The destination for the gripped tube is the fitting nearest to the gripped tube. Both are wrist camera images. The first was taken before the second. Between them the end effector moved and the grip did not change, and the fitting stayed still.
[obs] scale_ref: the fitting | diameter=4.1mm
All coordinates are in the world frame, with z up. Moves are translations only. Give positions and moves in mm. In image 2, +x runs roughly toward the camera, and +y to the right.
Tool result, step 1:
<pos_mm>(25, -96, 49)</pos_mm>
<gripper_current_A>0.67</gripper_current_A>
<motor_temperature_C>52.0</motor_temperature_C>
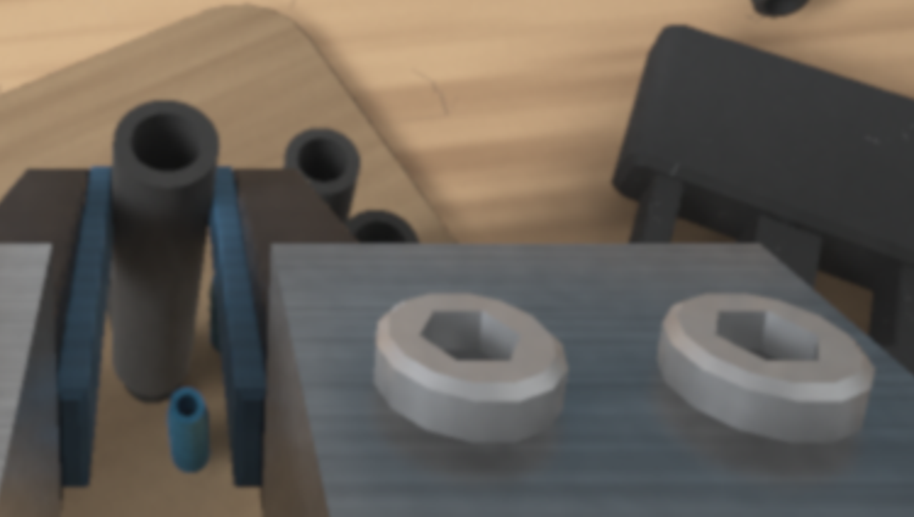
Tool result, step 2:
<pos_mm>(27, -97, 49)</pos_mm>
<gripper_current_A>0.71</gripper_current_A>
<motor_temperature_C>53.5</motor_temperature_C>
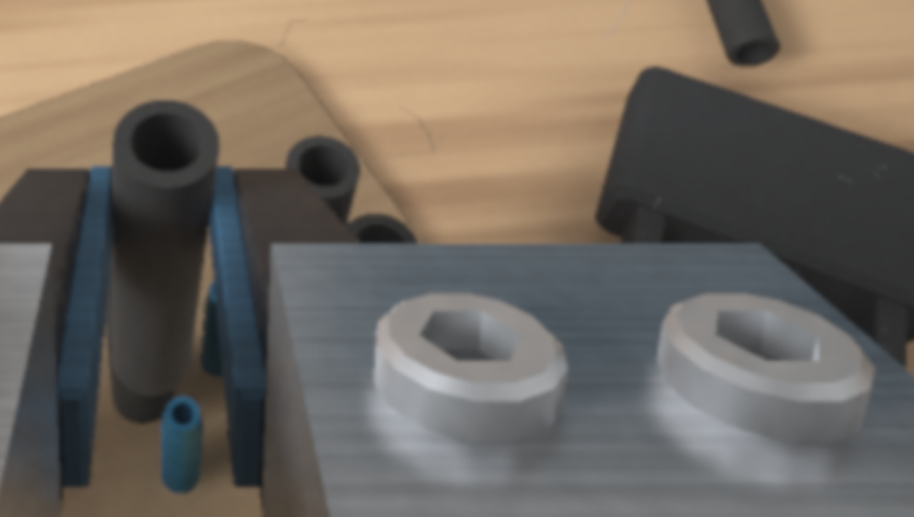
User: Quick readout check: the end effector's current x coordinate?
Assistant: 27 mm
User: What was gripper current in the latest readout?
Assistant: 0.71 A
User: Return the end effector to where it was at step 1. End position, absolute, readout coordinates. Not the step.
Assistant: (25, -96, 49)
